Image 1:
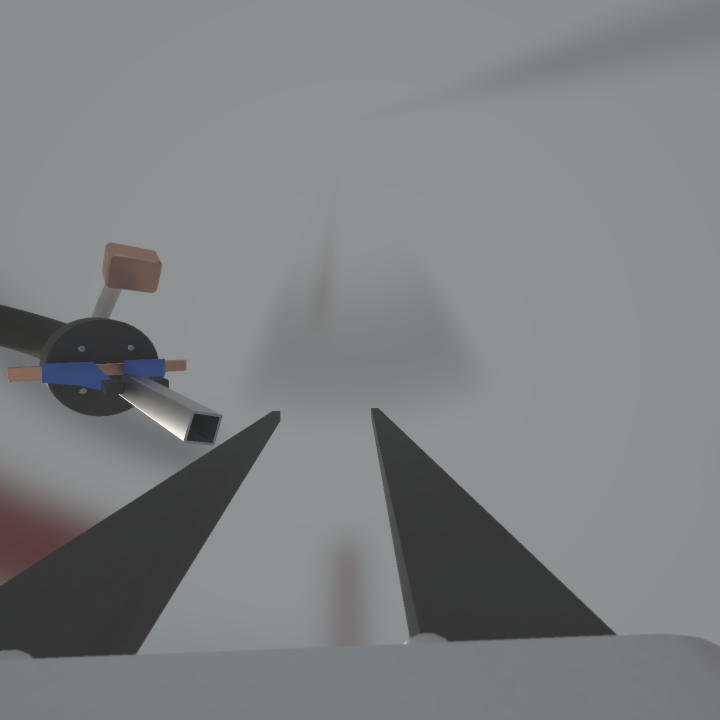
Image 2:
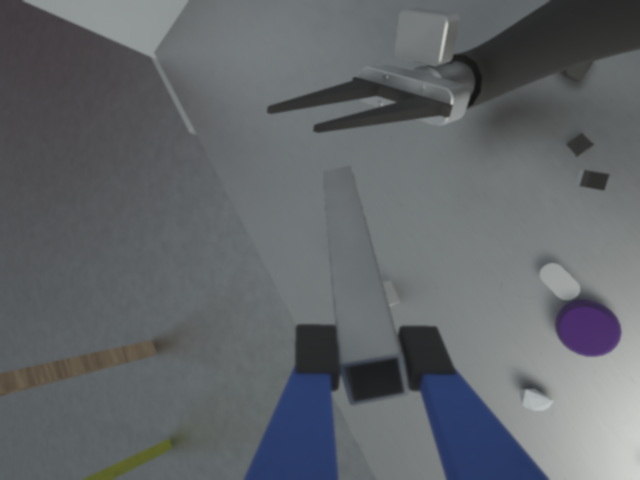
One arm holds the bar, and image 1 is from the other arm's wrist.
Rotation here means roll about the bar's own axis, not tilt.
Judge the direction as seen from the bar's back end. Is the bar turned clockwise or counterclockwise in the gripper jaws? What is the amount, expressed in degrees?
counterclockwise, 16°

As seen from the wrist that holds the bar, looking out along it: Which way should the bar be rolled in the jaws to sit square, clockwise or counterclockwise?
clockwise

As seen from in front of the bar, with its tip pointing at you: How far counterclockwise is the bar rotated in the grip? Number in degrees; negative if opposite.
-16

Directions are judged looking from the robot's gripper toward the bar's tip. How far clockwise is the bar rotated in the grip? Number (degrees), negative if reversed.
-16
